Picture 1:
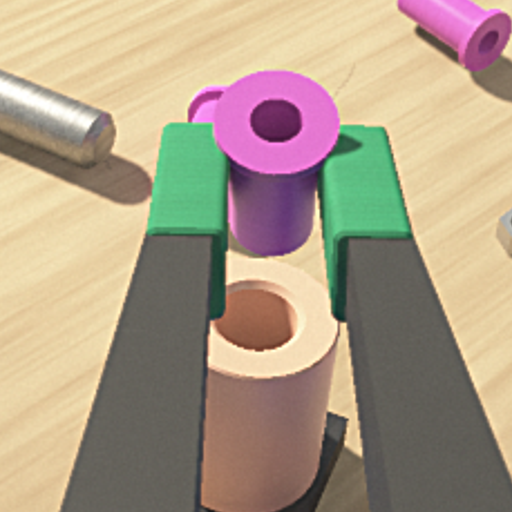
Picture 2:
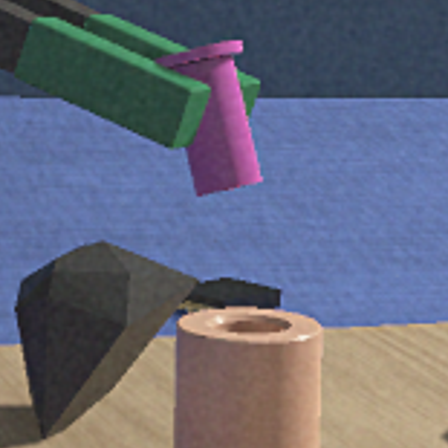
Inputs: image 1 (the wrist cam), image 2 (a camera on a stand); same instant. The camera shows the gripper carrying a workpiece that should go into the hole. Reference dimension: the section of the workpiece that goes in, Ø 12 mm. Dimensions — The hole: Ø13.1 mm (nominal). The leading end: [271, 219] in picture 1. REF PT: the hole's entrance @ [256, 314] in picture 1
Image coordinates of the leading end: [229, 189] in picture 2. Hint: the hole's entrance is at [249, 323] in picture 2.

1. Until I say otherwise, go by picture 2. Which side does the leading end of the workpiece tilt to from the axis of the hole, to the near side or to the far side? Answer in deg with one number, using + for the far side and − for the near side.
-11
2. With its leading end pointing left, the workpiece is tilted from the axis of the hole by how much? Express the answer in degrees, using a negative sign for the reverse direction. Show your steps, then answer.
Leading end at [229, 189]
20 mm back along its center line: [203, 78]
If it were straight, that would be at [231, 76]
The difference has a component of 28.7 px left
At about 5.65 px/mm, that's 28.7 / 5.65 = 5.1 mm
Its upper end leans asin(5.1 / 20) = 15° that way, so its leading end points right
So: -15
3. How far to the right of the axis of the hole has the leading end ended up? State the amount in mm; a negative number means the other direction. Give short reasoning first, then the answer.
Leading end at [229, 189], hole at [249, 323]
Gap along the axis ≈ 23.6 mm
Pushed straight in, it lands at [226, 321]
Its miss has a component of 22.9 px left
Scale that way ≈ 5.66 px/mm
Offset = 22.9 / 5.66 = 4.0 mm
So: -4.0
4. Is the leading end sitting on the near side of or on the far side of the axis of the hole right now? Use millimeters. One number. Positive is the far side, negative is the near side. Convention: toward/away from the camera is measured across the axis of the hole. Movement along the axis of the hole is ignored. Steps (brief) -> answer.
Picture 2: leading end at [229, 189], hole at [249, 323]
Picture 1: leading end at [271, 219], hole at [256, 314]
Let g be the gap along the axis, d the offset away from picture 2's camera, and s the offset to the right in picture 2
s ≈ -4.0 mm
In picture 2 it looks 23.3 mm out along the axis: 0.97 g + 0.22 d = 23.3
In picture 1 it looks 0.6 mm across the axis (right is positive): -0.87 d - 0.49 s = 0.6
Solving: g = 23.7 mm, d = 1.6 mm
So: 1.6
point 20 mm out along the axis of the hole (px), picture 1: [267, 217]
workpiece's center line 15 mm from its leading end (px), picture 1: [274, 162]
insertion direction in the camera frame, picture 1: [-0.06, 0.83, 0.56]
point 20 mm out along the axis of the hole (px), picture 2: [251, 211]
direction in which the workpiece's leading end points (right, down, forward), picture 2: [0.23, 0.96, -0.15]
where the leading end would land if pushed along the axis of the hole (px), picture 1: [258, 335]
